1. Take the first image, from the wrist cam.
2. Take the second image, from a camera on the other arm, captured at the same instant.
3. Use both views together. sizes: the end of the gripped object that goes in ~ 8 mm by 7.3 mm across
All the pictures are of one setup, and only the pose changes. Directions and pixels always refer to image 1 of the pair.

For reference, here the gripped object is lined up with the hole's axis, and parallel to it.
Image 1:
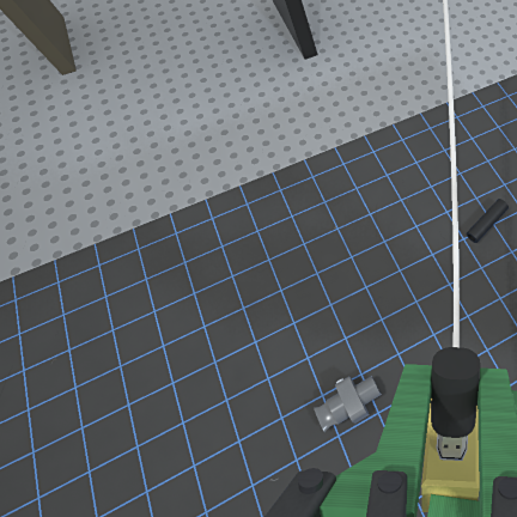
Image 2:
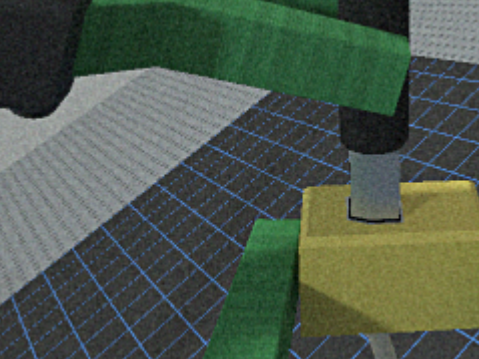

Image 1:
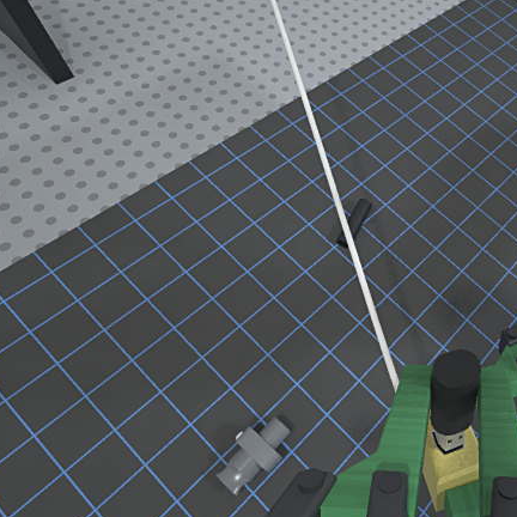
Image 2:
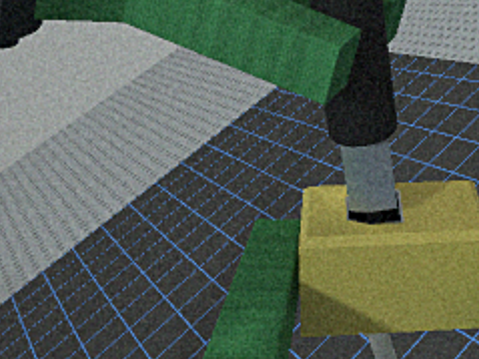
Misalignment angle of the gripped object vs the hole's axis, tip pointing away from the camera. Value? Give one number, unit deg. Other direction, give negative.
6
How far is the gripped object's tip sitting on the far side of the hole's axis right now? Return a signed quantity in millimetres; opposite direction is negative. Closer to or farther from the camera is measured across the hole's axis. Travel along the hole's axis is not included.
0
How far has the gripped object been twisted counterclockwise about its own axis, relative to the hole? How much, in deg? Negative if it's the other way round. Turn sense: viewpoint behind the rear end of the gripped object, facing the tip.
1
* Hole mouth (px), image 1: (449, 439)

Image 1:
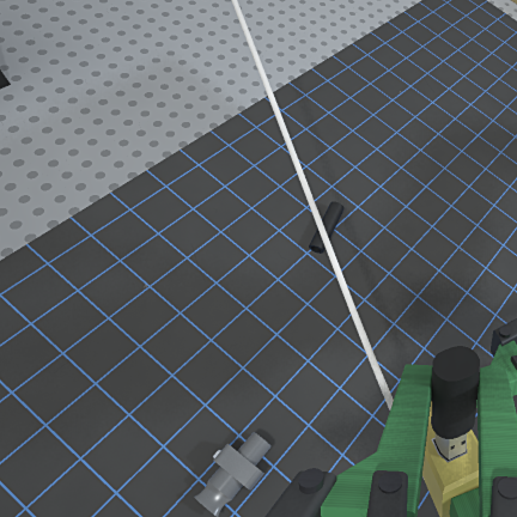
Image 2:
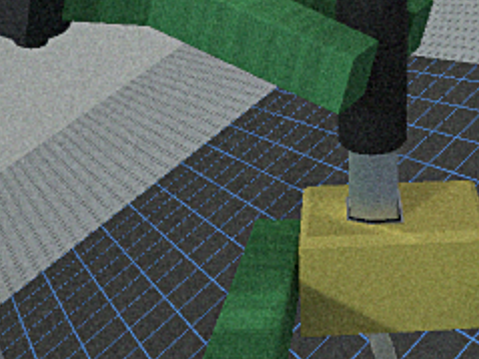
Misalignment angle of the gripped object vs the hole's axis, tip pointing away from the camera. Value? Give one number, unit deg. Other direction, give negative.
0
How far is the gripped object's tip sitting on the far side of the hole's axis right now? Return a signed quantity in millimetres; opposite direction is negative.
0
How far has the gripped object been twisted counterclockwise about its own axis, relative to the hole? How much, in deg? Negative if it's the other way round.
0
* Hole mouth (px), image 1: (451, 445)

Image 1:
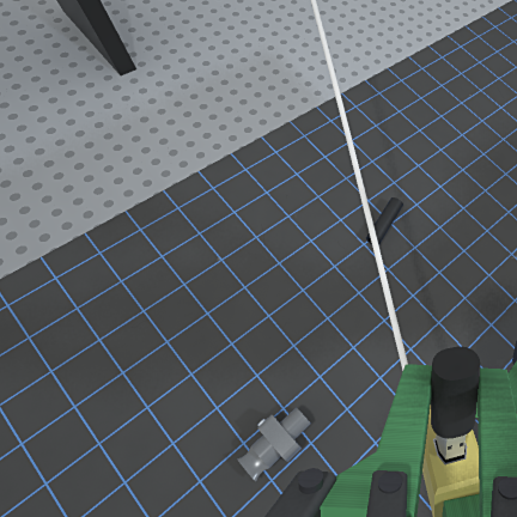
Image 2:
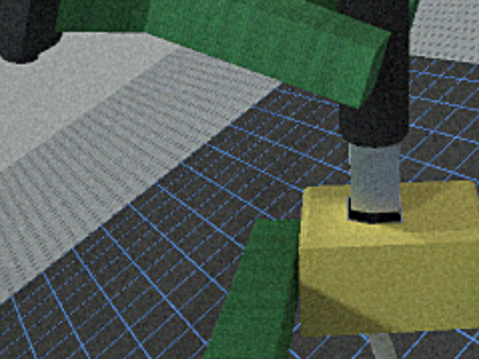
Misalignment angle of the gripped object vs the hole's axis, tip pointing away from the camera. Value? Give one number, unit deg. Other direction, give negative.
0
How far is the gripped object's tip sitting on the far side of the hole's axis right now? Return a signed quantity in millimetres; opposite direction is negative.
0
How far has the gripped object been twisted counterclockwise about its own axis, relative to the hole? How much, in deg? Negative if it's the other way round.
0
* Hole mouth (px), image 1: (451, 448)
